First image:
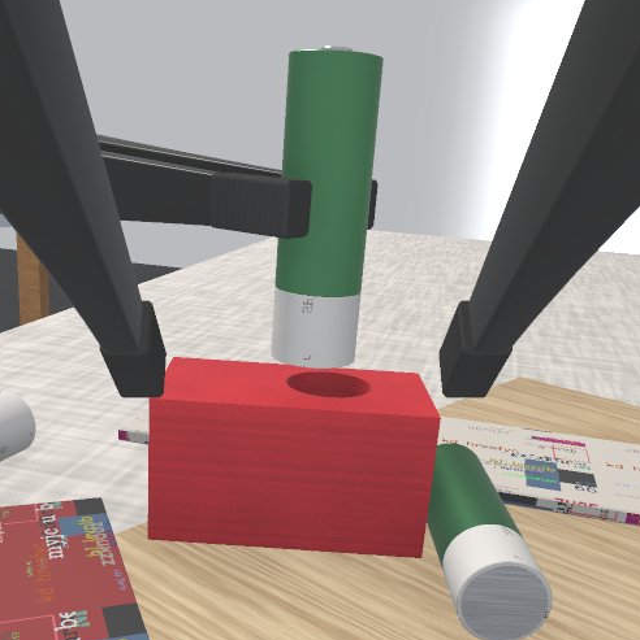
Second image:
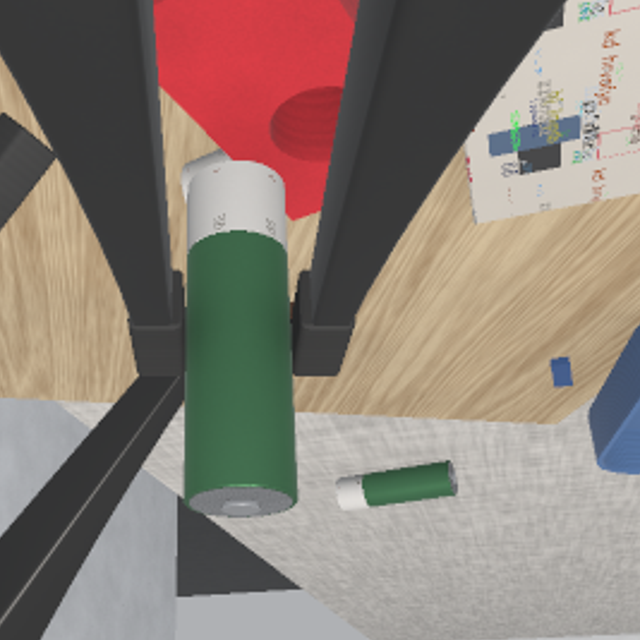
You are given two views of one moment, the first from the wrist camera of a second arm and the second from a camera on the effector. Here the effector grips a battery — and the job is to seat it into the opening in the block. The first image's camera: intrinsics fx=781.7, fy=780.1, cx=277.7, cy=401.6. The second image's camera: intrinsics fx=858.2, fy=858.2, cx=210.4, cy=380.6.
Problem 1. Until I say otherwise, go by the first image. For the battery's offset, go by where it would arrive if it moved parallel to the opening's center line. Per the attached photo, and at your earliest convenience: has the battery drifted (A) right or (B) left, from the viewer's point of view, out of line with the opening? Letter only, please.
B
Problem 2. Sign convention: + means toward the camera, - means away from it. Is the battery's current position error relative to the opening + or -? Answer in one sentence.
The error is +.
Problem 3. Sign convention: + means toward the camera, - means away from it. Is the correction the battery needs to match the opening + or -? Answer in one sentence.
The correction is -.
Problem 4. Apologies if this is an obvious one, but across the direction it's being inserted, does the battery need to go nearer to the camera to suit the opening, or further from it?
further
